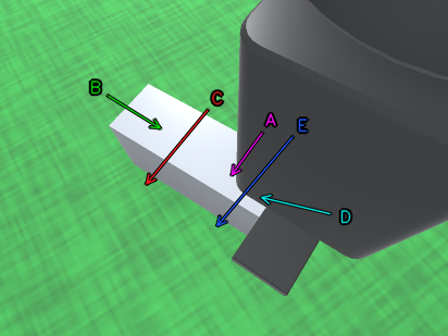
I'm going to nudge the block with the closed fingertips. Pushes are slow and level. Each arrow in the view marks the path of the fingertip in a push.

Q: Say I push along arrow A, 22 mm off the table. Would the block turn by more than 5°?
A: Yes
